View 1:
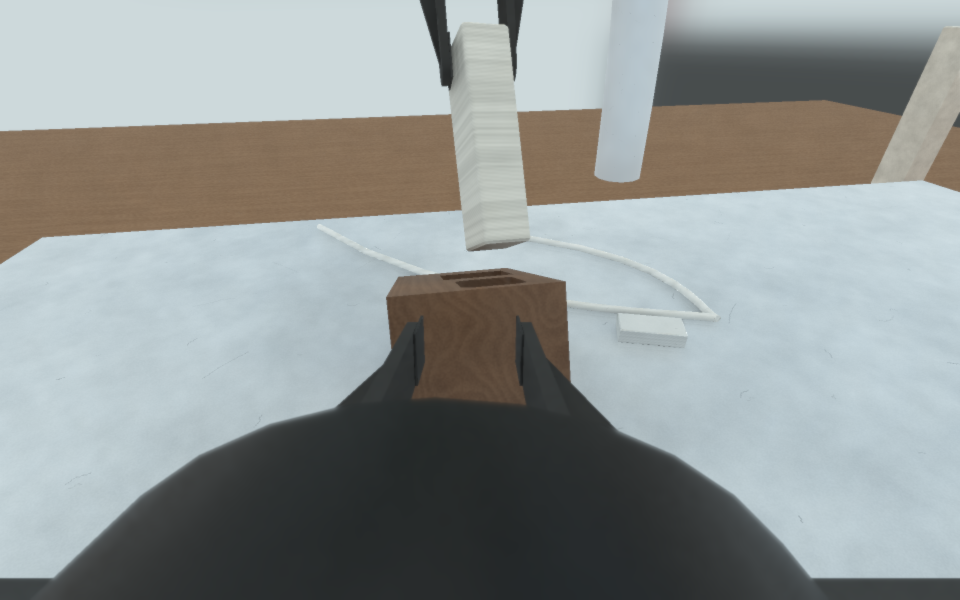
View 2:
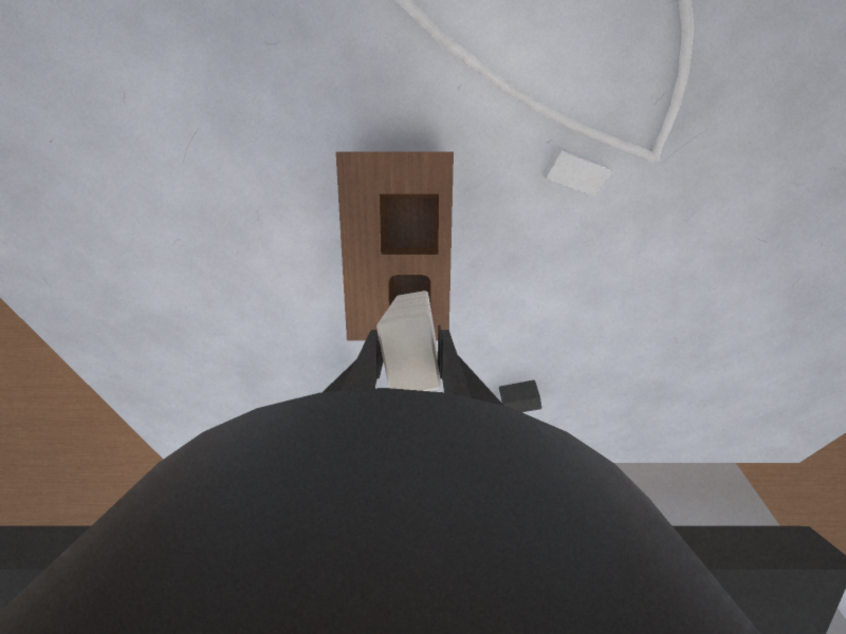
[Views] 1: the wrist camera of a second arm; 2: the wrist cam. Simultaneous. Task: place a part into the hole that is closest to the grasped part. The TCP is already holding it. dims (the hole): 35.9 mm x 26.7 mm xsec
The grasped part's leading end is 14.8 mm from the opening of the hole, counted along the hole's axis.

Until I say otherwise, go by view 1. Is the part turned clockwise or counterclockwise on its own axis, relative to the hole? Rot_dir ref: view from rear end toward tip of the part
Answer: counterclockwise
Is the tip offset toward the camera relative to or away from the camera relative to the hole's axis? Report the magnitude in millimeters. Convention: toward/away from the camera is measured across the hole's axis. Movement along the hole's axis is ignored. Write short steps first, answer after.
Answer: View 1: tip at (496, 246), hole at (488, 281)
View 2: tip at (415, 316), hole at (409, 302)
Let g be the gap along the axis, d the offset away from view 1's camera, and s the offset to the right in view 1
s ≈ 4.4 mm
In view 1 it looks 14.3 mm out along the axis: 1.0 g + 0.09 d = 14.3
In view 2 it looks 7.7 mm out along the axis: 0.24 g - 0.97 d + 0.06 s = 7.7
Solving: g = 14.7 mm, d = -4.0 mm
Answer: toward, 4.0 mm
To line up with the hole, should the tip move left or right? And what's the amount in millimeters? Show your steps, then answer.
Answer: Tip at (496, 246), hole at (488, 281)
Gap along the axis ≈ 14.8 mm
Pushed straight in, it lands at (499, 282)
Its miss has a component of 10.6 px right
Scale that way ≈ 2.38 px/mm
Offset = 10.6 / 2.38 = 4.5 mm
Answer: left, 4.5 mm
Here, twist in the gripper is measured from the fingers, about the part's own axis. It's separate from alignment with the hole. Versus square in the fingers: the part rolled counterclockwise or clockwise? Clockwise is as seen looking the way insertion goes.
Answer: counterclockwise
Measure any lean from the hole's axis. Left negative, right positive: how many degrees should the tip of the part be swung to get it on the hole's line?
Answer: -2°
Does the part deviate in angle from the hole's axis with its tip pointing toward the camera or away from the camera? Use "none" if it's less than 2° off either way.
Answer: toward
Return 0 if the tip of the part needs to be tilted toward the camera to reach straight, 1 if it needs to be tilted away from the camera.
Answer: 1
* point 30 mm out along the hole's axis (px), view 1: (483, 210)
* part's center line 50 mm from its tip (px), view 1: (483, 124)
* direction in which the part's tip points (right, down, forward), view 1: [0.11, 0.99, 0.02]
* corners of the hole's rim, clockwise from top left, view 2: (388, 274), (431, 274), (430, 329), (389, 329)
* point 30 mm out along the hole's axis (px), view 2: (408, 315)
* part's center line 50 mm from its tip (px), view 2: (412, 335)
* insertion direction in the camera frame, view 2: [0.00, -0.27, 0.96]
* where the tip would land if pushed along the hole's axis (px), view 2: (415, 310)
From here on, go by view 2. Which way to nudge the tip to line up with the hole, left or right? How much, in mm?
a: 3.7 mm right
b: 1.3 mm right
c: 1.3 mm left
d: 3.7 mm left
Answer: d
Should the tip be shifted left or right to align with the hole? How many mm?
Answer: left, 3.7 mm
